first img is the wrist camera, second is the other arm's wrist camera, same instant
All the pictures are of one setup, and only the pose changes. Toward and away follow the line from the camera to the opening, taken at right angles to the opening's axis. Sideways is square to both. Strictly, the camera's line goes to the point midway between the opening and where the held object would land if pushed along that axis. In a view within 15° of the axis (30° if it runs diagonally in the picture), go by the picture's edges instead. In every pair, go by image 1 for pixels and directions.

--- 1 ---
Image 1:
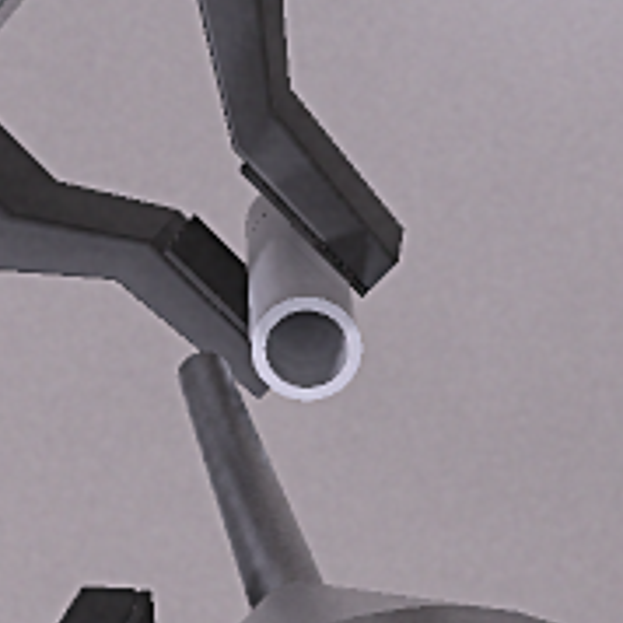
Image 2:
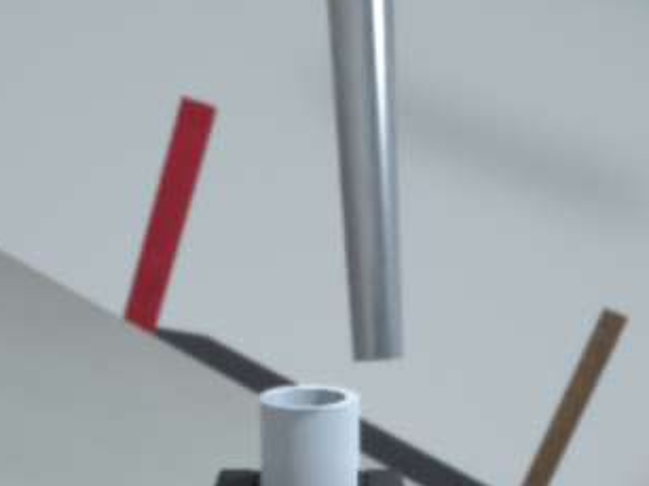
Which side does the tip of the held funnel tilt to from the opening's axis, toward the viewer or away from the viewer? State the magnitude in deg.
6° toward

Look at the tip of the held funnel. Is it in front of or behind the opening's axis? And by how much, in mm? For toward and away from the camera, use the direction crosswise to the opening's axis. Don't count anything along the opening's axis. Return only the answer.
0.2 mm in front
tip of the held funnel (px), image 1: x=203, y=374

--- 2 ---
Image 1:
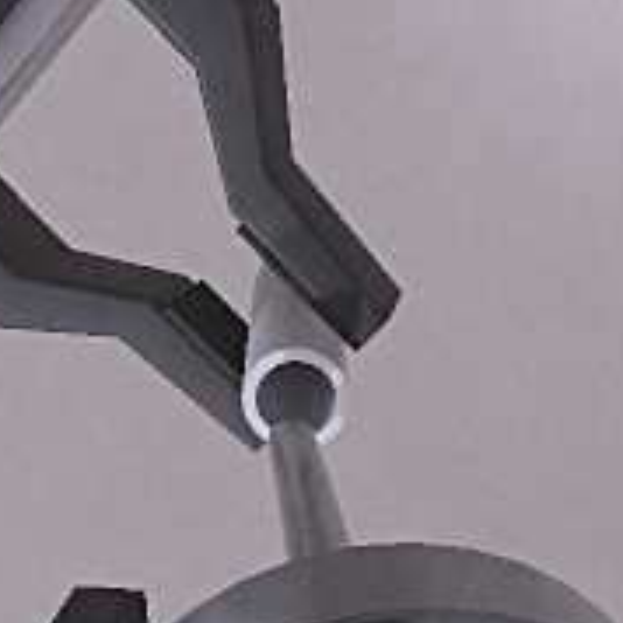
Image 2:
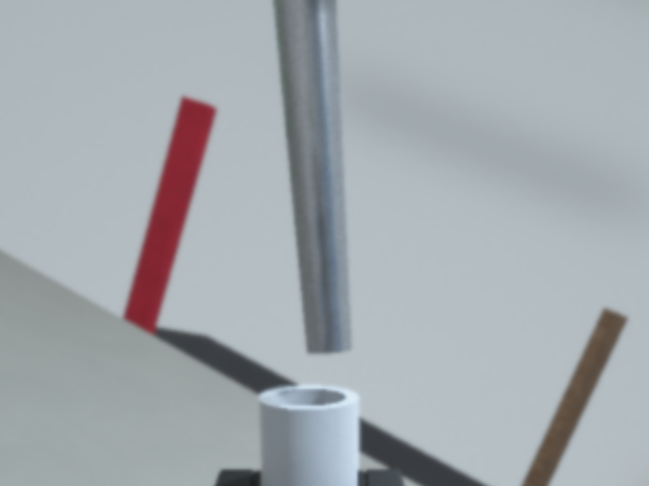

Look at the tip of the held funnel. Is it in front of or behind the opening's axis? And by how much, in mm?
3.7 mm behind
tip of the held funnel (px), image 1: x=292, y=443

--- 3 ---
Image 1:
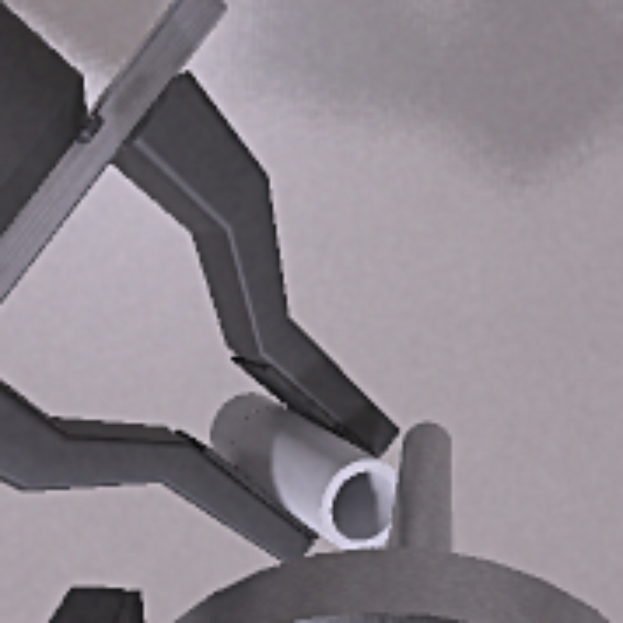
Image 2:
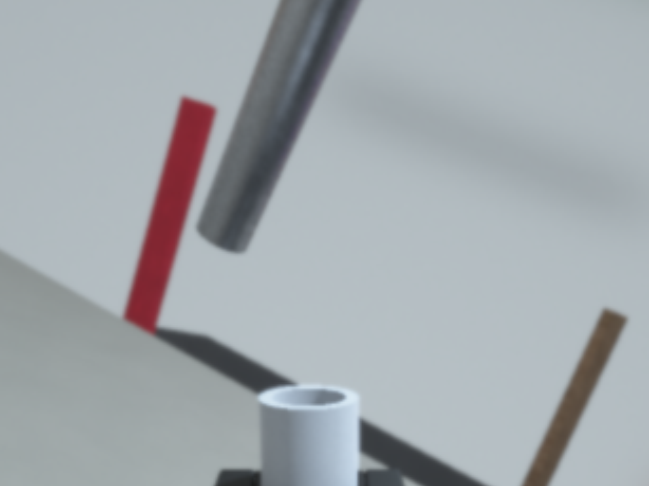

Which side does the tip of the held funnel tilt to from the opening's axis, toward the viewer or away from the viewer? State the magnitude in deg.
23° away

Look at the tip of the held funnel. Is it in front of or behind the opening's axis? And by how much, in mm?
10.2 mm in front
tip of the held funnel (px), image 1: x=427, y=445
